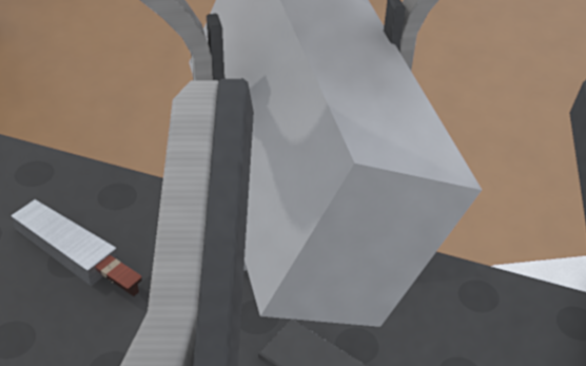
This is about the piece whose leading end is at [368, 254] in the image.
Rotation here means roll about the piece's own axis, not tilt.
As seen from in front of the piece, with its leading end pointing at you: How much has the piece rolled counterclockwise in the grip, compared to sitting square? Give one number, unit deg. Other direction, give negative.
-24
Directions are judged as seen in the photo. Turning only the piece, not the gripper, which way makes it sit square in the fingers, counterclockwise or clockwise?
Counterclockwise
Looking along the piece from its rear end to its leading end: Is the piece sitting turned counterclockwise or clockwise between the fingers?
Counterclockwise
